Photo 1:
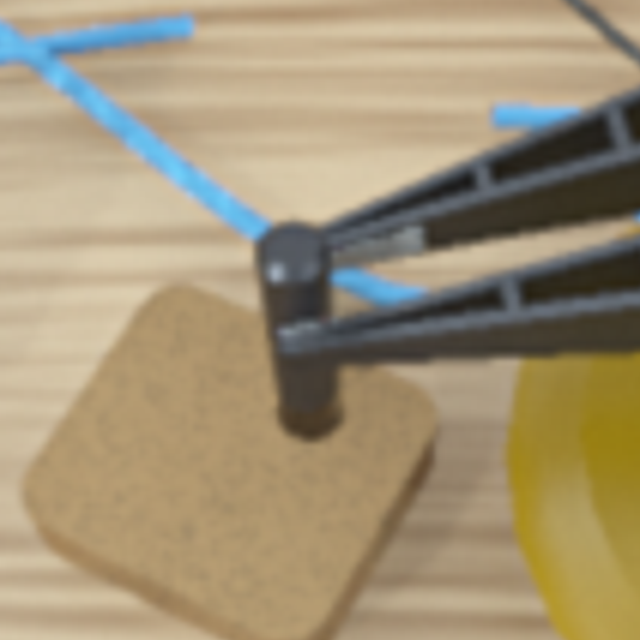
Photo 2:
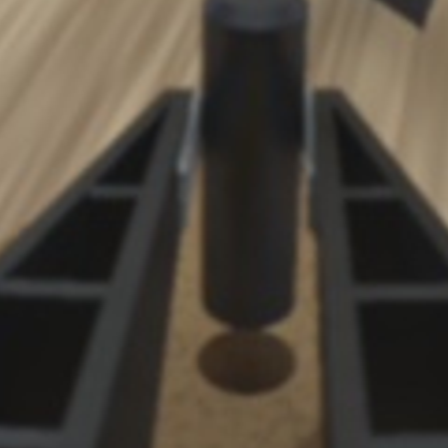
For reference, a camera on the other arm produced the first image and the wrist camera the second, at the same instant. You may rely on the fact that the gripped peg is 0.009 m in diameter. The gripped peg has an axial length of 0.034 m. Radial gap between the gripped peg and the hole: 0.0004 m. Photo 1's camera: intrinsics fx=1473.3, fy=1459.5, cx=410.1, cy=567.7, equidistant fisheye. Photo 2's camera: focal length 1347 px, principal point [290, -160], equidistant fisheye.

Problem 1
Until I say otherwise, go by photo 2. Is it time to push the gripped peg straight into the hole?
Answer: Yes. It's lined up and straight, so guide it straight in.
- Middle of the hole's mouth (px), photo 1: [311, 410]
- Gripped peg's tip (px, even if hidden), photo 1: [308, 387]
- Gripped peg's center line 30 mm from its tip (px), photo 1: [293, 264]
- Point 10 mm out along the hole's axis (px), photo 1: [307, 376]
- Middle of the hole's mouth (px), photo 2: [246, 360]
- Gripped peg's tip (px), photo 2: [248, 308]
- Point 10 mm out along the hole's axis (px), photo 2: [248, 283]
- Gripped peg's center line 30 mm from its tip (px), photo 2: [254, 34]
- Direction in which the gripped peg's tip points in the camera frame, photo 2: [-0.03, 0.93, 0.36]
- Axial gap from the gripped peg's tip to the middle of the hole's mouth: 0.69 cm
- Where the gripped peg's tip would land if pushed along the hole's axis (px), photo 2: [247, 360]
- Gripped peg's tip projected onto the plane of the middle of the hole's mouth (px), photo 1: [311, 410]
